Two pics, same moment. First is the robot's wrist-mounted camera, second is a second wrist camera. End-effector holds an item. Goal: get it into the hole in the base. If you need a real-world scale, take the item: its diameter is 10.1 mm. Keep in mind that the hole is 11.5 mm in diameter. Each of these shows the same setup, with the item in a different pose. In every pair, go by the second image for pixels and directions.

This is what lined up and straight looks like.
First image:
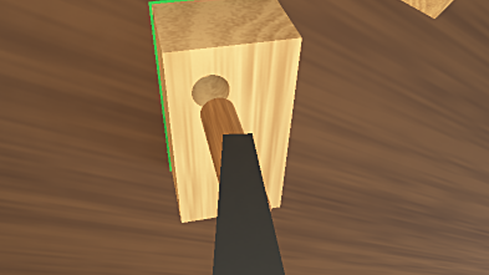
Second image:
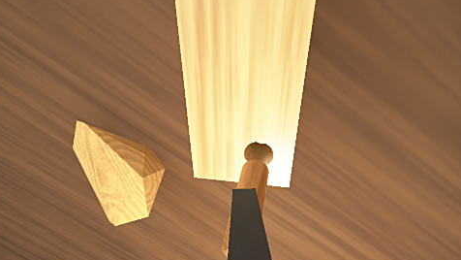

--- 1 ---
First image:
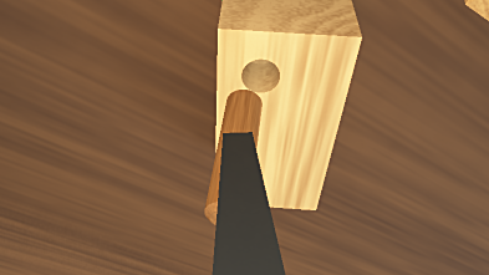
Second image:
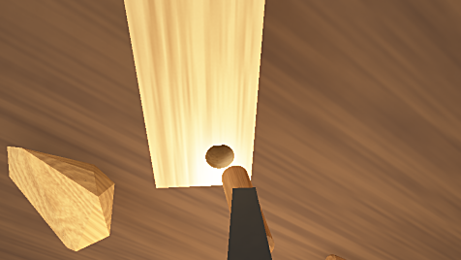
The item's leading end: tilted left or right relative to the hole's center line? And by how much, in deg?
left, 5°
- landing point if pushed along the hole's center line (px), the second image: (230, 156)

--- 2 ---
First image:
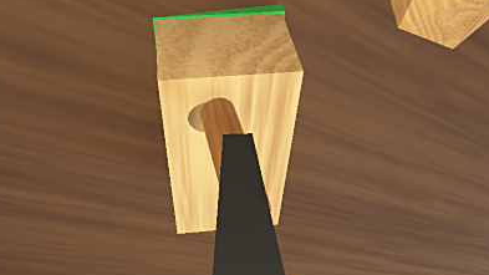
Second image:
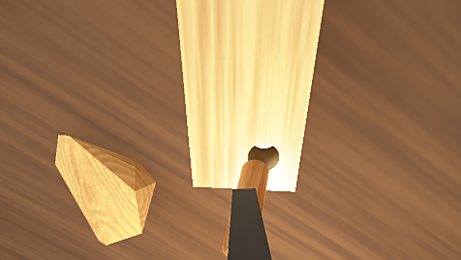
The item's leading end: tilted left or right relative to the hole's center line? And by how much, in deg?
right, 5°
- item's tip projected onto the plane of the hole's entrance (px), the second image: (255, 166)

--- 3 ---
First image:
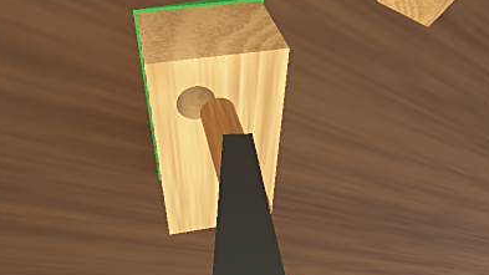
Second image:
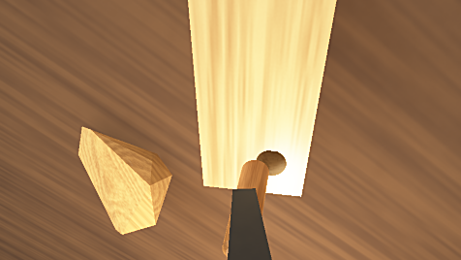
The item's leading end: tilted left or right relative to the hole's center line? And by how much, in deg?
0°
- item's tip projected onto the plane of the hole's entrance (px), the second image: (257, 162)
